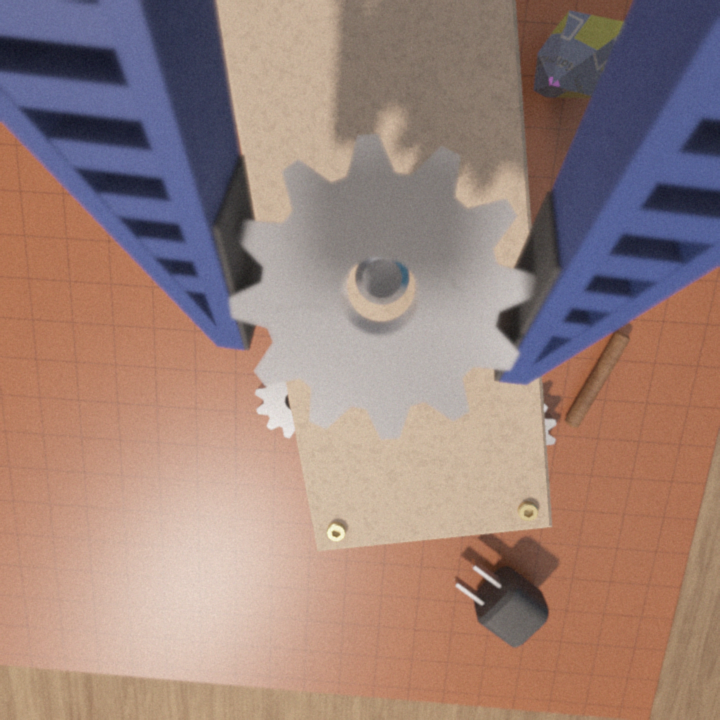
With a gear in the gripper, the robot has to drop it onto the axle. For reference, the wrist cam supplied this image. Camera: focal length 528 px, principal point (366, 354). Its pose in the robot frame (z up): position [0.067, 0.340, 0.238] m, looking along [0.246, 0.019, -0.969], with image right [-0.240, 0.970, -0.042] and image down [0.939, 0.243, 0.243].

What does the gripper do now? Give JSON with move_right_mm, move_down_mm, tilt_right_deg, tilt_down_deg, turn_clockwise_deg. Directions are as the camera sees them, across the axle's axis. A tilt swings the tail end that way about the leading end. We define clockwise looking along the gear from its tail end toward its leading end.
{"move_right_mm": 0.0, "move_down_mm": 0.1, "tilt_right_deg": 0, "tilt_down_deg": 0, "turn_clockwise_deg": 0}
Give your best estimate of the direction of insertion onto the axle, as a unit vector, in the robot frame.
[0.00, 0.00, -1.00]
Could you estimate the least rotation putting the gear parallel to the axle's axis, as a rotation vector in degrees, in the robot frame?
[0, 0, 0]
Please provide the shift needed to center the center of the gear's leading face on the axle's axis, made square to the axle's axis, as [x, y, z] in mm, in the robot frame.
[0.1, 0.0, 0.0]
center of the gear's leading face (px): (381, 287)
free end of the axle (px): (382, 278)
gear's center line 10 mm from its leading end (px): (379, 296)
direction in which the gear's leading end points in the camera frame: [0.04, -0.24, 0.97]
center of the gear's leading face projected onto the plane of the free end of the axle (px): (382, 277)
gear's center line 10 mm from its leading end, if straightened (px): (379, 297)
